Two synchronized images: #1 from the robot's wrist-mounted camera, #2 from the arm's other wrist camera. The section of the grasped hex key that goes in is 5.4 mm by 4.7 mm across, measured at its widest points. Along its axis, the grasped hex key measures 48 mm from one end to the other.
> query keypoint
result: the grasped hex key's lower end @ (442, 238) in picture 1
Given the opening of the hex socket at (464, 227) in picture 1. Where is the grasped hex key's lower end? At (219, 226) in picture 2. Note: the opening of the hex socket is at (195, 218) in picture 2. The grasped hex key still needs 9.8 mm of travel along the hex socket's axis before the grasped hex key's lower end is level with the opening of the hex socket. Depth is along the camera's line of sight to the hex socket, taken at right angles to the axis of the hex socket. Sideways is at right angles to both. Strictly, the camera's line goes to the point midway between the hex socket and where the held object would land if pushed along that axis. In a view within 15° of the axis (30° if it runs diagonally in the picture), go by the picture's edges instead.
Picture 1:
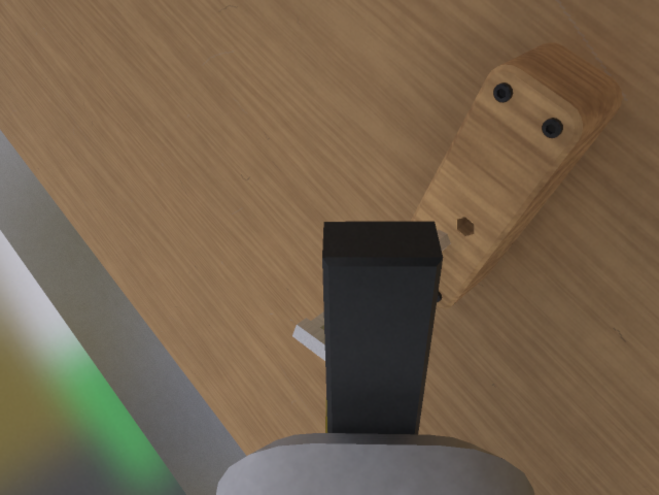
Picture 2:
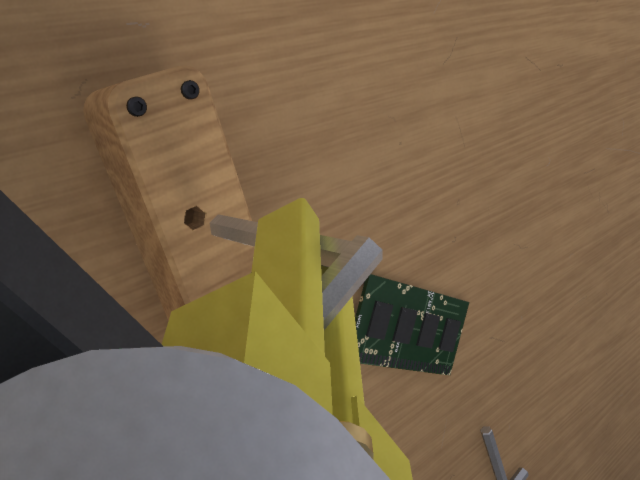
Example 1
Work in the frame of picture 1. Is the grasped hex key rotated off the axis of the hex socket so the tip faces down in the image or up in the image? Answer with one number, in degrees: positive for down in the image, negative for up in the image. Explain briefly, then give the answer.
Tip at (442, 238)
30 mm back along its center line: (362, 297)
If it were straight, that would be at (362, 297)
The difference has a component of 0.0 px down in the image
At about 4.59 px/mm, that's 0.0 / 4.59 = 0.0 mm
Its tail end leans asin(0.0 / 30) = 0° that way
=> 0

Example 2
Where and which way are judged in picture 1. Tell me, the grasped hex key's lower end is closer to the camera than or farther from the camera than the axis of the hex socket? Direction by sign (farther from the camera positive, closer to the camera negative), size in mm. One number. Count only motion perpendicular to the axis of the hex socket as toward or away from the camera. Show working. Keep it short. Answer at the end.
Picture 1: tip at (442, 238), hex socket at (464, 227)
Picture 2: tip at (219, 226), hex socket at (195, 218)
Let g be the gap along the axis, d the offset away from picture 1's camera, and s the offset downward in picture 1
s ≈ -1.1 mm
In picture 1 it looks 6.0 mm out along the axis: 0.68 g + 0.73 d = 6.0
In picture 2 it looks 0.5 mm across the axis (down is positive): -0.94 d + 0.34 s = 0.5
Solving: g = 9.8 mm, d = -0.9 mm
=> -0.9

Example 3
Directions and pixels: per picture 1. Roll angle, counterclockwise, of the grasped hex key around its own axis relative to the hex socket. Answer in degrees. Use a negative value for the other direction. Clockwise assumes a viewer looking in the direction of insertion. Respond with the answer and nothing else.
+20

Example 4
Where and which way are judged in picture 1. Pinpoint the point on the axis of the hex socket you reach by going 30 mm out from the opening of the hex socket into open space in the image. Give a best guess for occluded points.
(391, 282)

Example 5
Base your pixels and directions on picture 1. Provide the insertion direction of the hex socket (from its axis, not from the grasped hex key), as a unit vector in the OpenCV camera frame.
[0.71, -0.44, 0.54]

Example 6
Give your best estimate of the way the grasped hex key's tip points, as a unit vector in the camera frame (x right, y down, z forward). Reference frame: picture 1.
[0.71, -0.44, 0.54]

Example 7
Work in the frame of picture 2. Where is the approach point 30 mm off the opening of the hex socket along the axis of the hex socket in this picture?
(263, 233)

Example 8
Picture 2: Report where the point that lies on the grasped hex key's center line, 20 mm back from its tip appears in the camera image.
(268, 237)

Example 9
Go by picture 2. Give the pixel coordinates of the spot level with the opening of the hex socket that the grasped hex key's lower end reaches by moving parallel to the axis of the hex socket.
(199, 221)

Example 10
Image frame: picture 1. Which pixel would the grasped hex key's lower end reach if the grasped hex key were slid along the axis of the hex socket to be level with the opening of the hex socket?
(464, 222)
